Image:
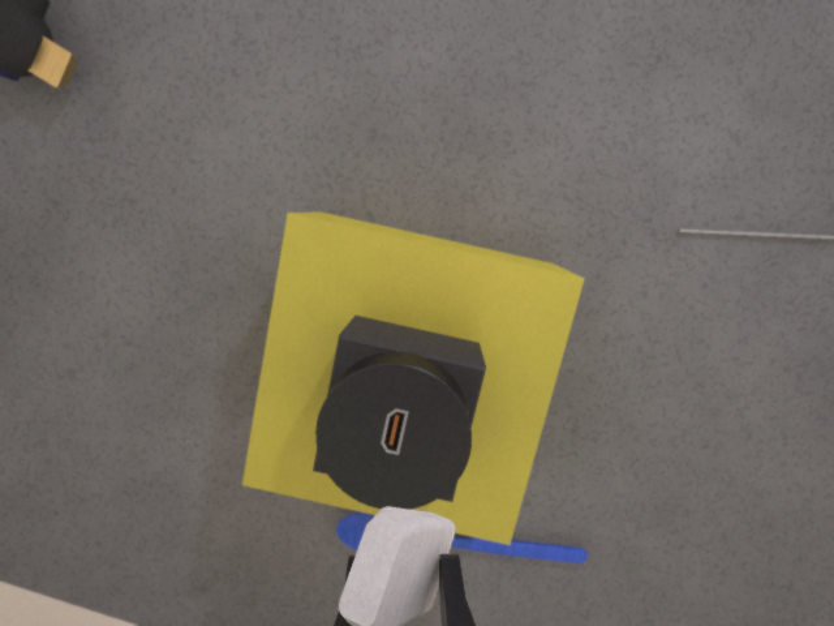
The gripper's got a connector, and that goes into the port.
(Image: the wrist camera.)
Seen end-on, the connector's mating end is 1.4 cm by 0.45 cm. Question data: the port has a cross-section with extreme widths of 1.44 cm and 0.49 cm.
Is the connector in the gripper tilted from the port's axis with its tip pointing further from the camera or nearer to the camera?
Further

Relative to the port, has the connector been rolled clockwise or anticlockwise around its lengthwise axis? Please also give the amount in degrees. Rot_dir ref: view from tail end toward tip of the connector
Clockwise, 3°

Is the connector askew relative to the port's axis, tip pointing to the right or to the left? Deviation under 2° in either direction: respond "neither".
Right
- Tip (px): (436, 558)
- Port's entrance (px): (393, 431)
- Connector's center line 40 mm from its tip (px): (378, 570)
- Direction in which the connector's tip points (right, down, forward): [0.26, 0.36, 0.90]
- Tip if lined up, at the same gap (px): (366, 554)
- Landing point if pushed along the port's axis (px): (438, 433)
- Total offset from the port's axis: 15.5 mm
